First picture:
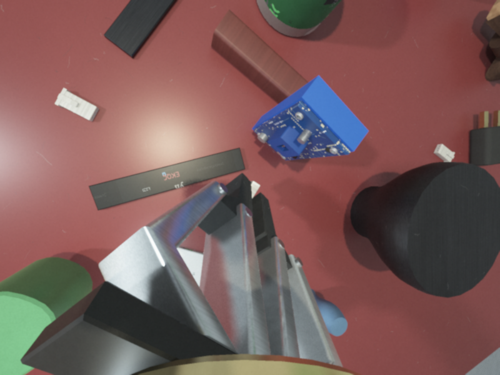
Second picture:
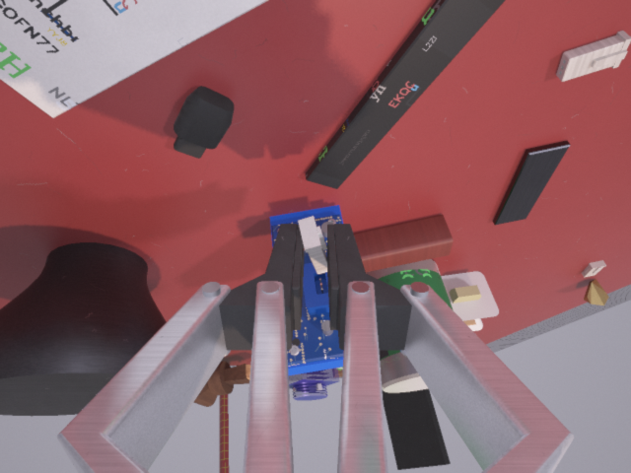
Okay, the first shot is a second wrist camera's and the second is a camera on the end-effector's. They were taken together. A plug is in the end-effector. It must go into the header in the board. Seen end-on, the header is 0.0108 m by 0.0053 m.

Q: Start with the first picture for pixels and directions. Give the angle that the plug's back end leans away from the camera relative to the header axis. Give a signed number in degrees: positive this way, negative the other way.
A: +2
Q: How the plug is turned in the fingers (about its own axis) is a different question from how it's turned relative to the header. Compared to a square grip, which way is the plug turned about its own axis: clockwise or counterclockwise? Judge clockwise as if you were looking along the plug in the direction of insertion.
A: Counterclockwise
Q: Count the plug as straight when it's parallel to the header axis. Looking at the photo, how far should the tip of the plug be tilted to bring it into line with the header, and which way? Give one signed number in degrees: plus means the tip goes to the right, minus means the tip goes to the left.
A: 6°
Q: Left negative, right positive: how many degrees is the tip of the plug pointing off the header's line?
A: -6°
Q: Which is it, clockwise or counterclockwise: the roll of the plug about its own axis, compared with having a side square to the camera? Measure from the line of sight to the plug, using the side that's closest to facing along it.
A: Clockwise
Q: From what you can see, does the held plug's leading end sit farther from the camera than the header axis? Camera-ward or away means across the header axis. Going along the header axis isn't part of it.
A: No
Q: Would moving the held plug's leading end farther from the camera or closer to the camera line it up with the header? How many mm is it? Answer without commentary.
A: Farther, 4.7 mm
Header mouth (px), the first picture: [282, 148]
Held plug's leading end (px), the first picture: [254, 182]
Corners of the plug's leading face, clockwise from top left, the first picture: [249, 180], [253, 180], [260, 185], [256, 184]
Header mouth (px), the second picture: [320, 282]
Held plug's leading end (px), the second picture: [321, 261]
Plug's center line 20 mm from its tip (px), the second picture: [309, 234]
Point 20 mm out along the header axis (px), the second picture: [316, 262]
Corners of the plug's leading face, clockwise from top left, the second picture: [311, 251], [324, 247], [330, 271], [317, 274]
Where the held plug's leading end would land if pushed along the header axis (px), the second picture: [326, 290]
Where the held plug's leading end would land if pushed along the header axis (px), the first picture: [283, 145]
